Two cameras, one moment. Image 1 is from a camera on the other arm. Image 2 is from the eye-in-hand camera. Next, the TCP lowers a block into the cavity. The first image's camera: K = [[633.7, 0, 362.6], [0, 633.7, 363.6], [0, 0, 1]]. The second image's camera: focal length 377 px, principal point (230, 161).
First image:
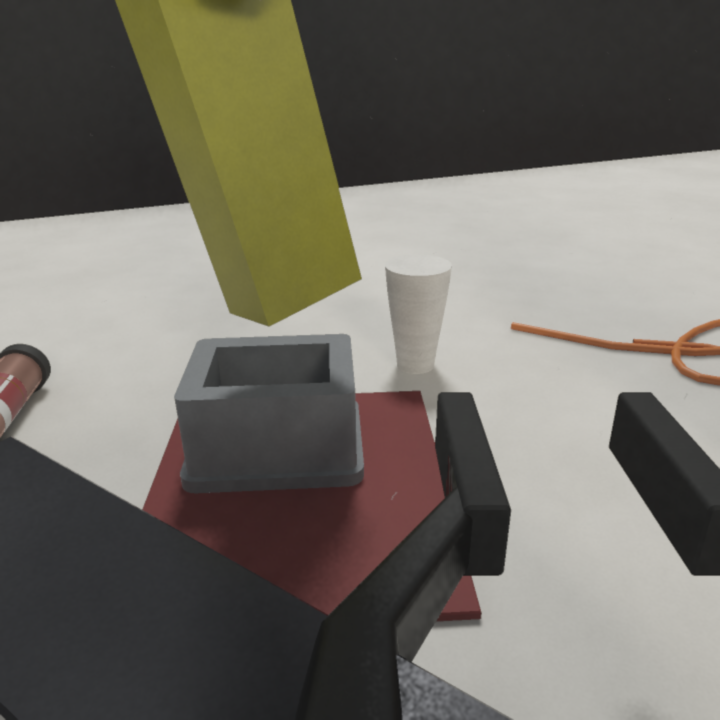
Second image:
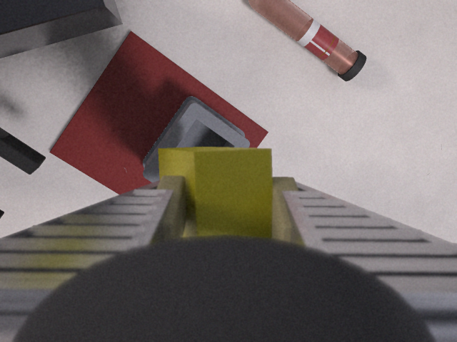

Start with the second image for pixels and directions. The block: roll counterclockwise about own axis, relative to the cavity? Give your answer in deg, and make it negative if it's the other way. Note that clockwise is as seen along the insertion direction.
36
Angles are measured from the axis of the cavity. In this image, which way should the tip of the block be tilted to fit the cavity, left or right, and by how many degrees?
Right, 8 degrees
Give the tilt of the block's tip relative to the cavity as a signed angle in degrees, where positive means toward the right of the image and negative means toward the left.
-8°
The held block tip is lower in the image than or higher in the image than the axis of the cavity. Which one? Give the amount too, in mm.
lower, 4.9 mm
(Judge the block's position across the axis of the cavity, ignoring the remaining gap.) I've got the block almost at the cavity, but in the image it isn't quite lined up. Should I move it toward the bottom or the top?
top
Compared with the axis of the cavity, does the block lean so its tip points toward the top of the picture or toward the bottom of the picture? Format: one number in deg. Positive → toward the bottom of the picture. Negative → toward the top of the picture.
10
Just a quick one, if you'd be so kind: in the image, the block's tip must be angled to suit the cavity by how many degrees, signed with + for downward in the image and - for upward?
-10°
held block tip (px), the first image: (295, 296)
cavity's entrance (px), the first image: (269, 363)
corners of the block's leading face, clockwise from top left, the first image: (229, 313), (318, 271), (362, 279), (269, 327)
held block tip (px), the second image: (181, 179)
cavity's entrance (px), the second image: (197, 158)
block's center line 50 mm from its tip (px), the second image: (204, 191)
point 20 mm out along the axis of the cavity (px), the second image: (199, 167)
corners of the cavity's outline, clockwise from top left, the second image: (196, 118), (234, 146), (197, 197), (158, 172)
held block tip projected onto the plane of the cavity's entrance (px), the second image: (180, 168)
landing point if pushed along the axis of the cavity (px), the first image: (300, 369)
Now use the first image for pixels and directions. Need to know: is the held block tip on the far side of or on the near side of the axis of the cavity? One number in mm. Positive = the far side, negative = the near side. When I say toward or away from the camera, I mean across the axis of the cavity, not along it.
-5.0
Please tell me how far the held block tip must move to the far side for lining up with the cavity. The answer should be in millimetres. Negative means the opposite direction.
5.0
